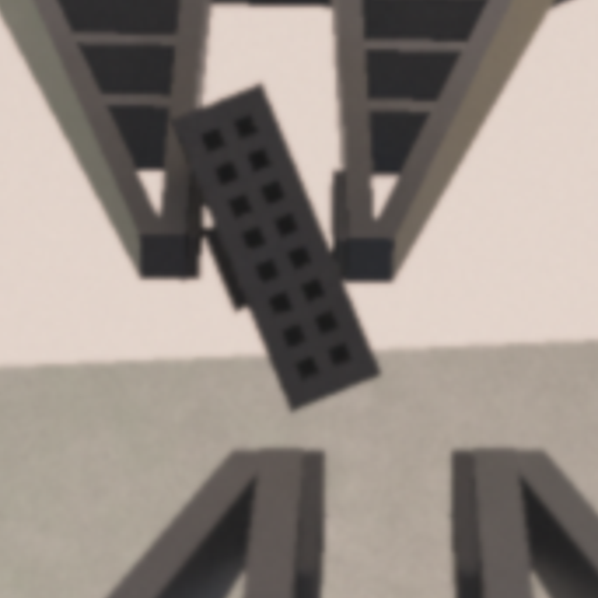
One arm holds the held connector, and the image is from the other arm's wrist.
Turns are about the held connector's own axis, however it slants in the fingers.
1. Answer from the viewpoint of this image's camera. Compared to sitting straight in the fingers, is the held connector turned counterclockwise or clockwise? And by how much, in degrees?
counterclockwise, 23.3°
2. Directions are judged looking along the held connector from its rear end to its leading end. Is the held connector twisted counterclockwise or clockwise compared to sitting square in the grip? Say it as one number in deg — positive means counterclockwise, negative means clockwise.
-23.3
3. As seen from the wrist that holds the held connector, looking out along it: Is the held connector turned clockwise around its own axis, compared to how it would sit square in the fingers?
yes
